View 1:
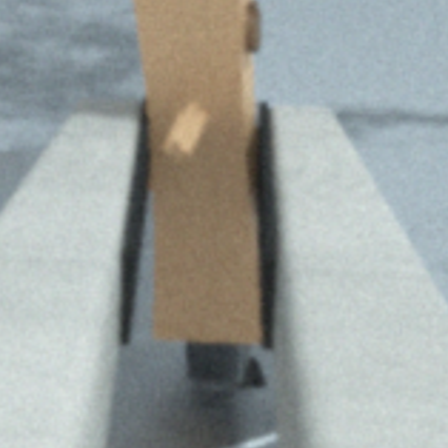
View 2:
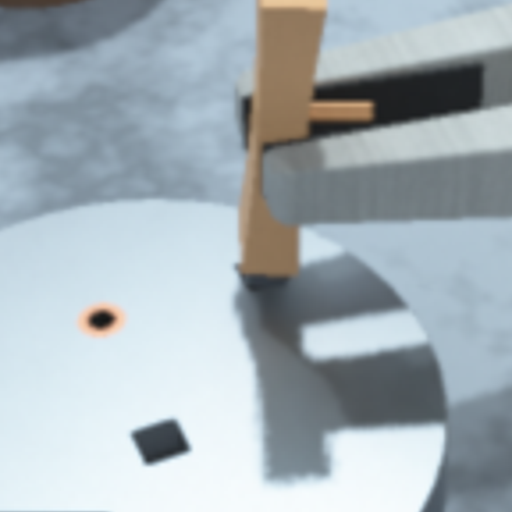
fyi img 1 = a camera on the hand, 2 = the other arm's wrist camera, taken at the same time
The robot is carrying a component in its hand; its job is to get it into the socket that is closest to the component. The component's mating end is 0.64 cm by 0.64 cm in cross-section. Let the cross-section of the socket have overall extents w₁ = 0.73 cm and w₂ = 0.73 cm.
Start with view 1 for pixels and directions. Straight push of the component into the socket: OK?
No. Tilt the component's top 5° to the right and 4° away from the viewer, pivoting on its tip. Roll it 20° anticlockwise, as seen from its top. Shift the component 1 mm to the right. Then guide it straight in.

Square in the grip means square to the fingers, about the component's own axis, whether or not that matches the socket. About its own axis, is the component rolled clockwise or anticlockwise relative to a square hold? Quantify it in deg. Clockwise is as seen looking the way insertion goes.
Clockwise, 10°
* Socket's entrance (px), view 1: (231, 373)
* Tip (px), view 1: (219, 366)
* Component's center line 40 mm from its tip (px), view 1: (197, 39)
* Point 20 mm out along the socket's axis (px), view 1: (236, 211)
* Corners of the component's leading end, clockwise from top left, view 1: (197, 349), (252, 351), (243, 383), (186, 381)
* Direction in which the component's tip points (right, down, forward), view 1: [0.05, 0.94, 0.34]
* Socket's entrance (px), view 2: (261, 272)
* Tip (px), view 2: (265, 272)
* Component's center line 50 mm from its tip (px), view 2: (287, 18)
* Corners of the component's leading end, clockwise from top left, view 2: (244, 257), (284, 258), (286, 287), (246, 286)
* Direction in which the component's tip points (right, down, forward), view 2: [-0.02, 0.82, 0.58]
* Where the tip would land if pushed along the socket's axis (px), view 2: (265, 277)
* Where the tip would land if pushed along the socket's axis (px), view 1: (219, 374)

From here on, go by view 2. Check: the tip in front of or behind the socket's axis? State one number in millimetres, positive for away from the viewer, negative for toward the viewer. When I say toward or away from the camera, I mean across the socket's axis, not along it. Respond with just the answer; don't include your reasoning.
-1
